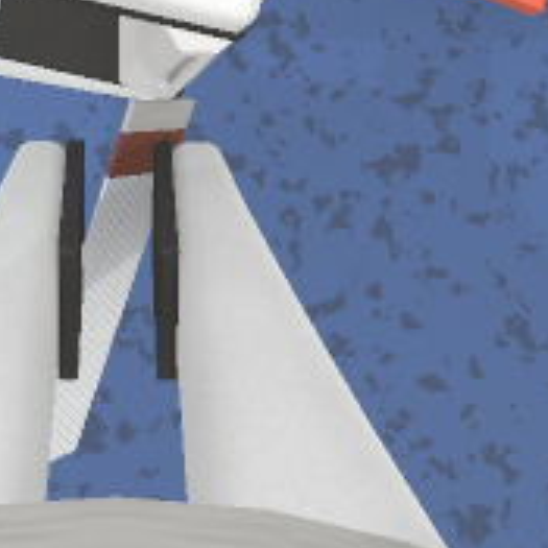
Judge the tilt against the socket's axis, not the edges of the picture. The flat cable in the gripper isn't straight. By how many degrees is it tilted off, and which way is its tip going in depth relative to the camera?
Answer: 22°, tip toward the camera

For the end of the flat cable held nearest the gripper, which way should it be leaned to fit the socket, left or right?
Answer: right

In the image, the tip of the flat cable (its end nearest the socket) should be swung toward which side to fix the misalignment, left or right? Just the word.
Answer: left

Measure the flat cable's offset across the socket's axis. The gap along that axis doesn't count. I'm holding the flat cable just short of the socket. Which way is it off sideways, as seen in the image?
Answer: Left.

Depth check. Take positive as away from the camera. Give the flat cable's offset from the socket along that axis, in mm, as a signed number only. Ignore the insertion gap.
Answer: -3.1

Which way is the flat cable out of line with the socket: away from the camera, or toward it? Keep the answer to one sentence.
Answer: It is out of line toward the camera.
